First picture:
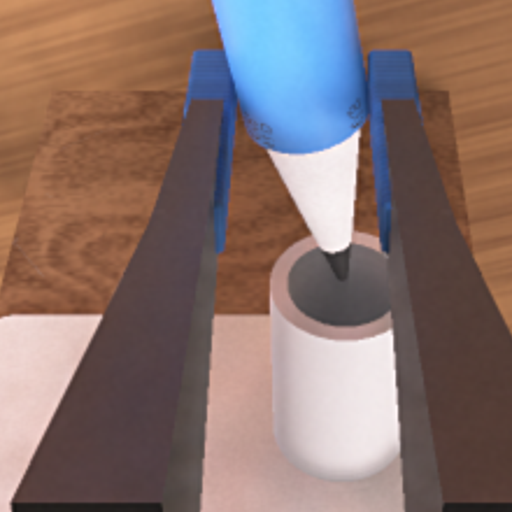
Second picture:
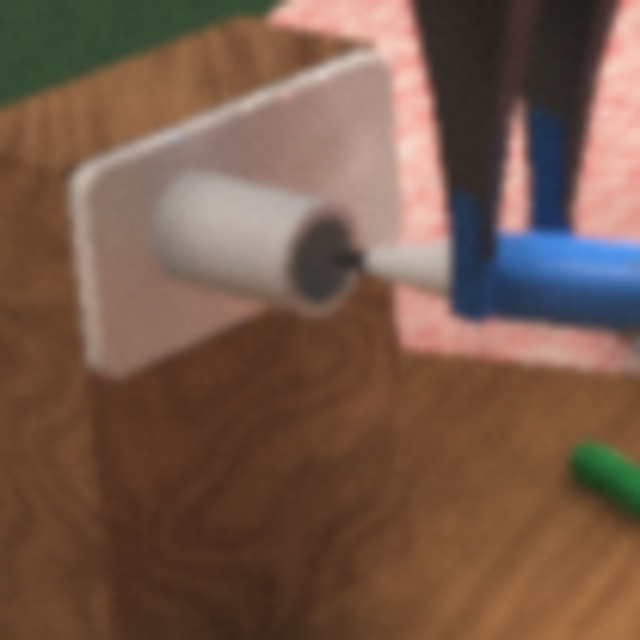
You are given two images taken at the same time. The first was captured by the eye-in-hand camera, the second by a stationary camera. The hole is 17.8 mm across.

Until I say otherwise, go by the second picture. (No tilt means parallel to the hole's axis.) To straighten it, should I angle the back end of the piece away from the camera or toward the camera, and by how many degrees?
Toward the camera, 7 degrees
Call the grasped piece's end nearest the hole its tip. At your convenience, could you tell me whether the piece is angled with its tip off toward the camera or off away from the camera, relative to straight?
Toward
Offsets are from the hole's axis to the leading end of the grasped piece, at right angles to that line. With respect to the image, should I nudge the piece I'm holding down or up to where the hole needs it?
down
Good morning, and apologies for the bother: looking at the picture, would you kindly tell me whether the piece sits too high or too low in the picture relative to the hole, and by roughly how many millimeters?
Too high, by 0.9 mm
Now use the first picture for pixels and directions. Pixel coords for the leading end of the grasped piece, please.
[342, 276]
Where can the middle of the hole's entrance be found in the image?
[344, 283]
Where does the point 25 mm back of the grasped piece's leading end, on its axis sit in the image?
[318, 162]
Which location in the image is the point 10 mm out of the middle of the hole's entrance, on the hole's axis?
[345, 237]
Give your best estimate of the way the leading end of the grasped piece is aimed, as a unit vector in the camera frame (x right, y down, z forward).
[0.16, 0.74, 0.65]
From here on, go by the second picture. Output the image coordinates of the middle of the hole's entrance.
[323, 260]
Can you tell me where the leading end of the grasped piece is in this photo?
[333, 257]
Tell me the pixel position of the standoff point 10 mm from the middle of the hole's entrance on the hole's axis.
[362, 270]
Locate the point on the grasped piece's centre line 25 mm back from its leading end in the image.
[445, 269]
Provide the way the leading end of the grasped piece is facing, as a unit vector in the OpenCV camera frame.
[-0.76, 0.00, 0.65]
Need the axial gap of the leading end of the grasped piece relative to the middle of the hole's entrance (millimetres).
2.4
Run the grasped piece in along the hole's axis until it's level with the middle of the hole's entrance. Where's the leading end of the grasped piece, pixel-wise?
[323, 255]
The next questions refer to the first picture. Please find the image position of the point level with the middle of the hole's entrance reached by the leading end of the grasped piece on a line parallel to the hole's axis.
[342, 287]
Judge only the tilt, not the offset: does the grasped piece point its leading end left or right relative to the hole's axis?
Right
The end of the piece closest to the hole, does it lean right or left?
It leans right.
